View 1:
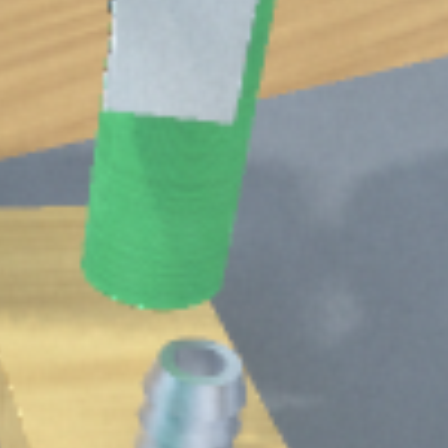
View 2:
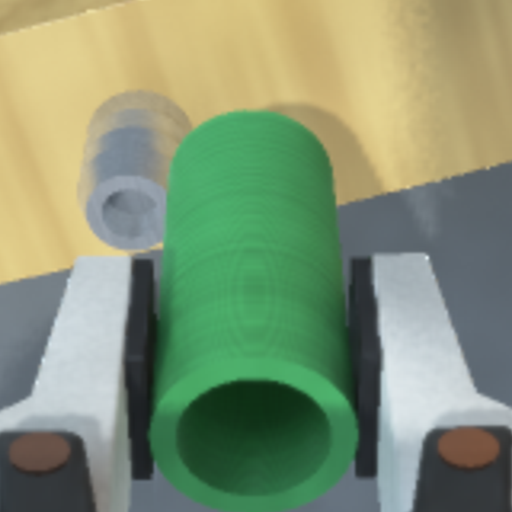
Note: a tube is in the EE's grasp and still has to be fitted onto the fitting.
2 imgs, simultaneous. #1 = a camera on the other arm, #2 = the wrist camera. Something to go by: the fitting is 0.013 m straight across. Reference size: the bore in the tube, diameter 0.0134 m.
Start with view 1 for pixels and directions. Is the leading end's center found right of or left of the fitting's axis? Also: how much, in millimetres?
7.7 mm left
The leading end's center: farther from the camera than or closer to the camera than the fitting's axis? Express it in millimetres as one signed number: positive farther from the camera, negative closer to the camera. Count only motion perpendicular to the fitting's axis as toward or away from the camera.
12.9
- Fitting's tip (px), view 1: (199, 361)
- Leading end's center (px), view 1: (151, 272)
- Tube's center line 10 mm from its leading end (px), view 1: (162, 201)
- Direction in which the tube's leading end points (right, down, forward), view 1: [-0.09, 0.74, 0.66]
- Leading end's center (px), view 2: (250, 180)
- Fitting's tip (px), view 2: (130, 213)
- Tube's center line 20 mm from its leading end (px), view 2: (252, 285)
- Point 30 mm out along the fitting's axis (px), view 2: (108, 378)
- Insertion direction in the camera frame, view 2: [0.00, -0.37, 0.93]
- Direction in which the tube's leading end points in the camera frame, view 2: [-0.01, -0.37, 0.93]
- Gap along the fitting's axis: 3.2 mm
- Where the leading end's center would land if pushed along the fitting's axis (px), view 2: (251, 165)
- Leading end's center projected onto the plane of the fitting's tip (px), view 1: (148, 295)
